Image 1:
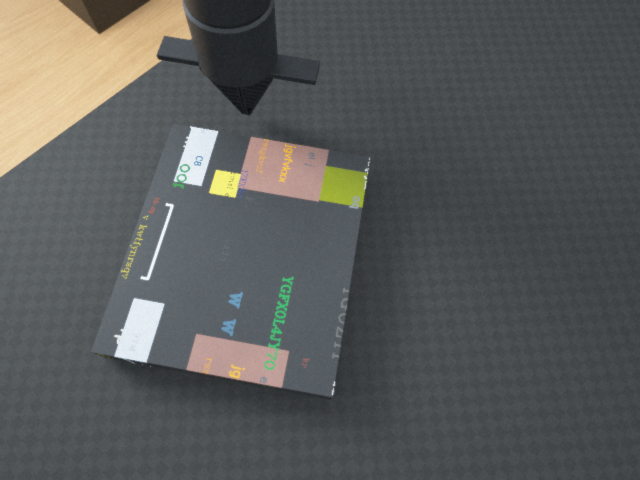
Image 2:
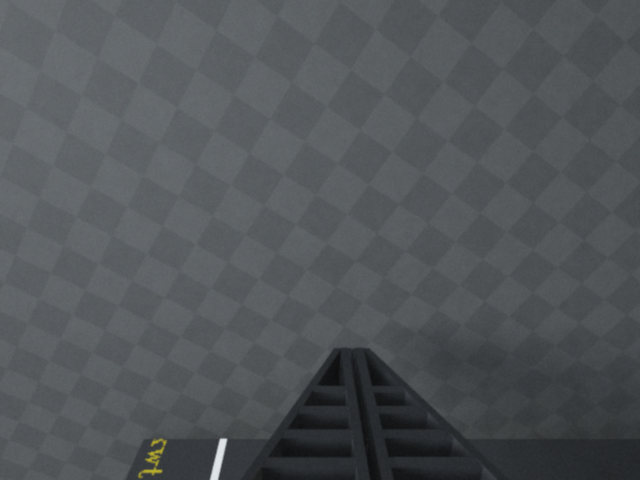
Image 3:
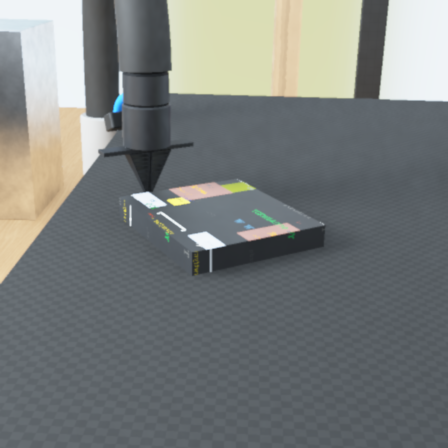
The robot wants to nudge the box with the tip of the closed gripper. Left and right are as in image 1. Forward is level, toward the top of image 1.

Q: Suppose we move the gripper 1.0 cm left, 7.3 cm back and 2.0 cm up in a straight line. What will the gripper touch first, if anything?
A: The box
